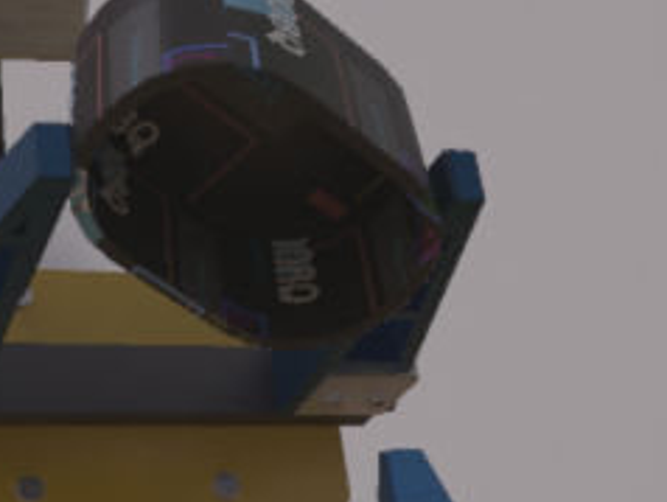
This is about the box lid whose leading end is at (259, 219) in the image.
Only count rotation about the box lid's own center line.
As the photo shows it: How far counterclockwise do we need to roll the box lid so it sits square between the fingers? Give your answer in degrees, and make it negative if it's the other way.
30

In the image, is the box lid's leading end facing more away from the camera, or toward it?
Toward
